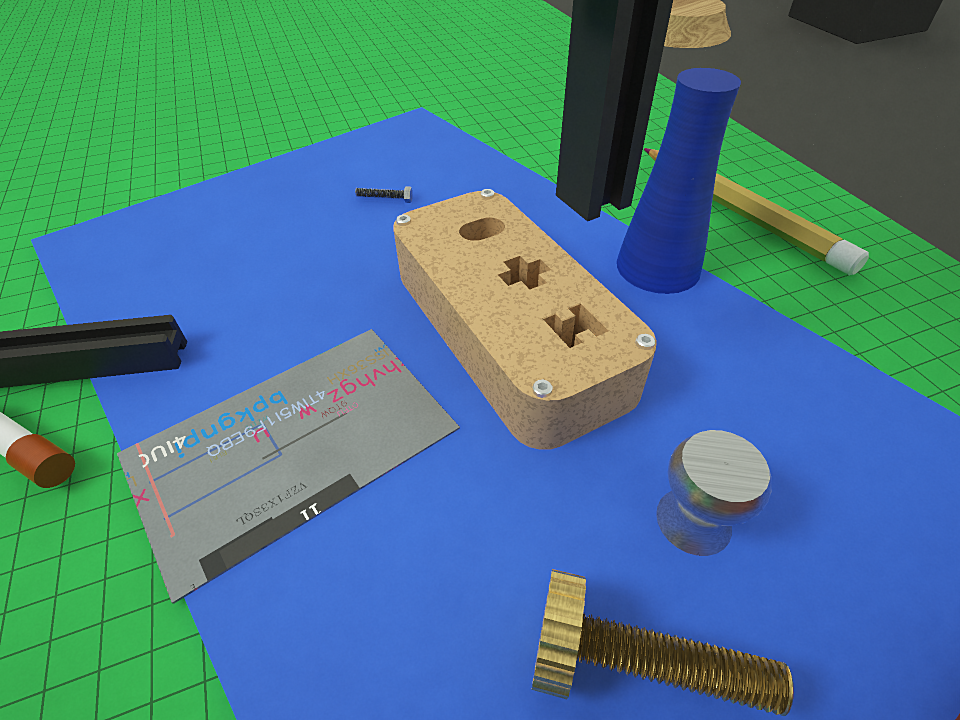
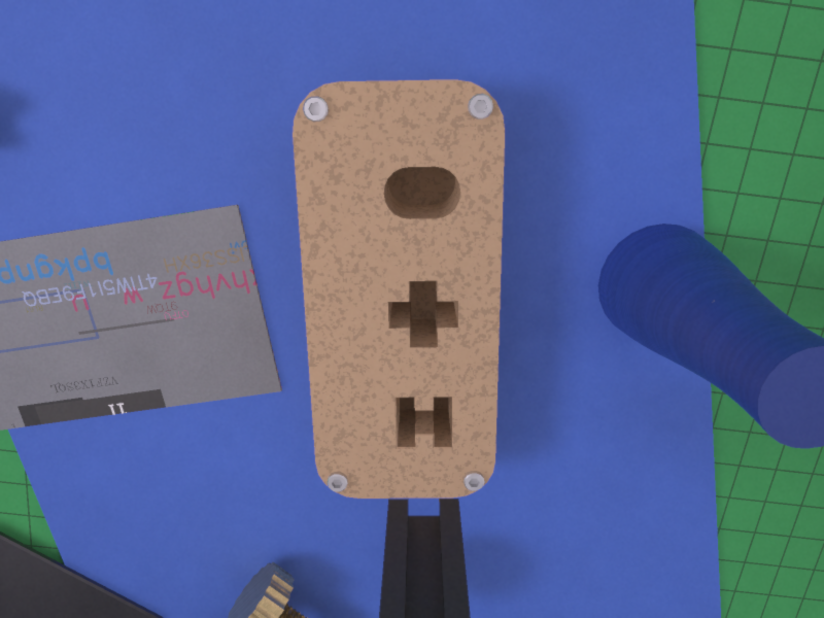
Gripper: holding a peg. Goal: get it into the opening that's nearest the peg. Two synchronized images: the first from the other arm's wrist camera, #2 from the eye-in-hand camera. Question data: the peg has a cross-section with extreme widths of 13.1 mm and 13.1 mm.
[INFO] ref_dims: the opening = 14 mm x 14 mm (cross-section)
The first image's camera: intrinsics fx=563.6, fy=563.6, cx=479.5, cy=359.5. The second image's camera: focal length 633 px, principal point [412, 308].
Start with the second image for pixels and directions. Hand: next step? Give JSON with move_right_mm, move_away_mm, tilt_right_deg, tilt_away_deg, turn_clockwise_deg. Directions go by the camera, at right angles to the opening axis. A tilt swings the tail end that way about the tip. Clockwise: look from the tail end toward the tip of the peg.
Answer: {"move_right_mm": 0.4, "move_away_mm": 0.0, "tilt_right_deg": 0, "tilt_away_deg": 0, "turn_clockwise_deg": 0}
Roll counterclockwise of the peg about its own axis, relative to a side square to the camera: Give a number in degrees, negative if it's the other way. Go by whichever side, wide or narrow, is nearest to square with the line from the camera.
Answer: 0
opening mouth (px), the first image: [575, 324]
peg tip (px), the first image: [592, 203]
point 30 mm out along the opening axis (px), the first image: [588, 240]
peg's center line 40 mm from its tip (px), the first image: [619, 20]
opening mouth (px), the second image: [424, 423]
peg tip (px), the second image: [423, 525]
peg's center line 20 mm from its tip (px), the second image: [424, 604]
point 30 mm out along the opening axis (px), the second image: [425, 492]
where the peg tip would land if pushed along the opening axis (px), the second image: [422, 422]
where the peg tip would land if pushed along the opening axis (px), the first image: [574, 324]
